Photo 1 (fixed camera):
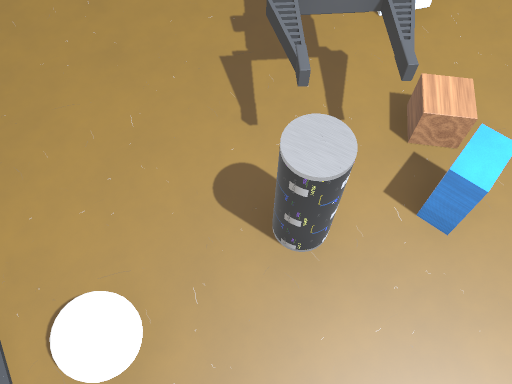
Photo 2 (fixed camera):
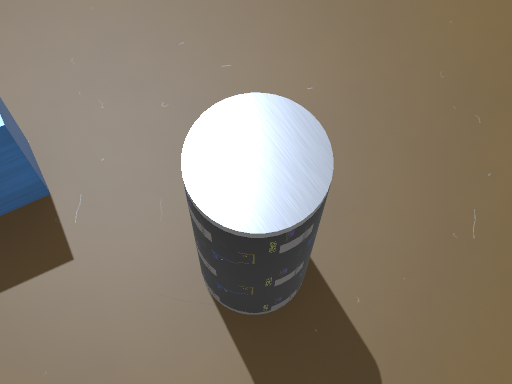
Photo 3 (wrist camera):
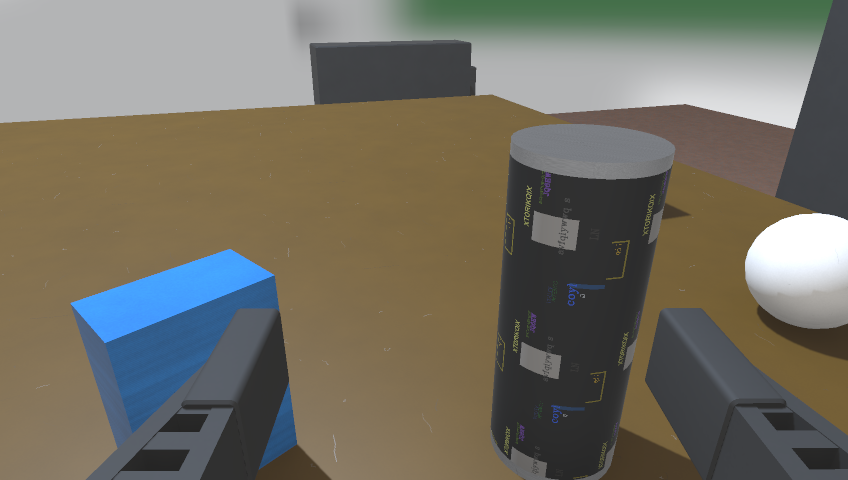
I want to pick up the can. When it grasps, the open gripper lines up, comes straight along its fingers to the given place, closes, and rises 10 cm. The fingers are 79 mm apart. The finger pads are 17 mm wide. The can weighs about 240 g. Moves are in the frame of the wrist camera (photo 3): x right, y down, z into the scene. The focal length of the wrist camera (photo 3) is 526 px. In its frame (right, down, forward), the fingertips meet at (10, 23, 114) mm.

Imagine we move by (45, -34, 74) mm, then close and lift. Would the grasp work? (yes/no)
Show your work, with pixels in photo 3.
Open fingertips: (467, 209) and (689, 209)
Their height above the table: 109 mm
Way in: clear.
The fingers overlap it by 25 mm from their tips.
Width at the pads: 52 mm
Once gripped, the pads press on it head-on.
Weight: about 240 g
Center of mass: (567, 309)
The pads can hold that.
Answer: yes

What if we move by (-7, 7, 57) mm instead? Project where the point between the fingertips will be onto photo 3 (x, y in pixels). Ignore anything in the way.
(432, 332)

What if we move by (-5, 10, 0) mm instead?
(444, 390)

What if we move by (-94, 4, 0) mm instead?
(31, 367)

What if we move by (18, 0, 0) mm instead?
(549, 346)

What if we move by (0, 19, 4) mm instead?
(467, 426)

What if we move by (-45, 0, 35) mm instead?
(298, 321)

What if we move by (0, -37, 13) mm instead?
(464, 183)
